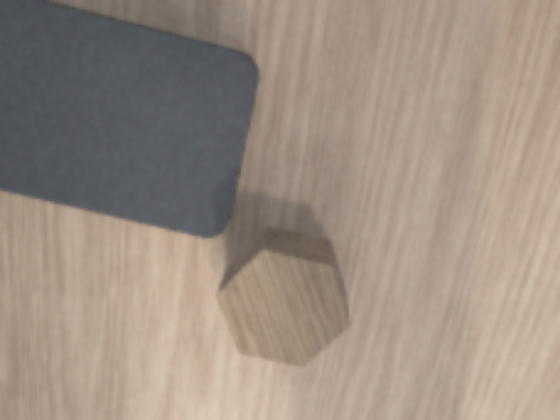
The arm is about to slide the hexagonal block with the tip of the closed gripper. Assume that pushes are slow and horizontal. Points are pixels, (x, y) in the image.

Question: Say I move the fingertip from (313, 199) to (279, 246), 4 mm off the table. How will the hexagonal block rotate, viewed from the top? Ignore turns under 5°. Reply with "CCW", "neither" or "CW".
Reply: CCW
